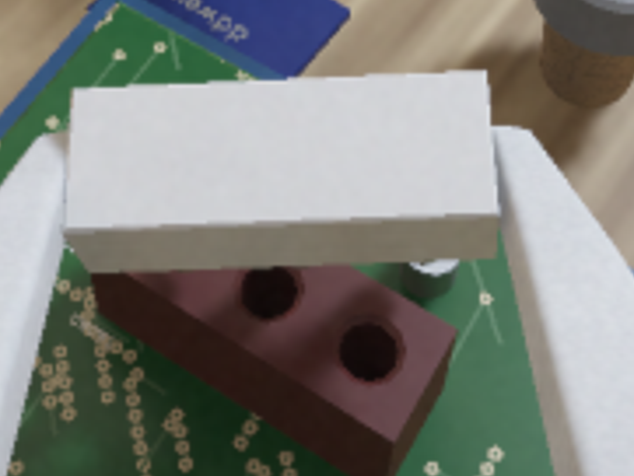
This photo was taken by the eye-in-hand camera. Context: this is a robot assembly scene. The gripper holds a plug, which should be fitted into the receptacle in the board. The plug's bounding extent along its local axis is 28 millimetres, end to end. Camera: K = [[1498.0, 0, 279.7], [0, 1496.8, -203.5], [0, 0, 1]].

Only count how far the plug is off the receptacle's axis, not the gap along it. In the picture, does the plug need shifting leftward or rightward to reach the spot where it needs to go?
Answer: It needs shifting leftward.
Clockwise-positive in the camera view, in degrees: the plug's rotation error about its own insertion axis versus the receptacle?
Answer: -32°
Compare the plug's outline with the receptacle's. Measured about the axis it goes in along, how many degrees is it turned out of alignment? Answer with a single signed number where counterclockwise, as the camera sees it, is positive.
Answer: +32 degrees
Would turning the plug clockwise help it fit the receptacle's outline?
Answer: Yes.
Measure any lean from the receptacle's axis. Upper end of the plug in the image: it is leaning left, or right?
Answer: left
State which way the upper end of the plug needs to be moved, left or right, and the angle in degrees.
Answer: Right, 6 degrees
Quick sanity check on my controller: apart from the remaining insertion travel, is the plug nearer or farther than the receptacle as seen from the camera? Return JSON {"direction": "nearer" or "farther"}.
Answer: {"direction": "farther"}
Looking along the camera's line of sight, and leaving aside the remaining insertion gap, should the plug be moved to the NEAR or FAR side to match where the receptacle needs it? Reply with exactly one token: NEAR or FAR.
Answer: NEAR
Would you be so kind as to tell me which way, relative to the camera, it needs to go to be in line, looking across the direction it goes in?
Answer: Toward the camera
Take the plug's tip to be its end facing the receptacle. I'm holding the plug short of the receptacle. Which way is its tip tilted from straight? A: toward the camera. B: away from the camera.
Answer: B
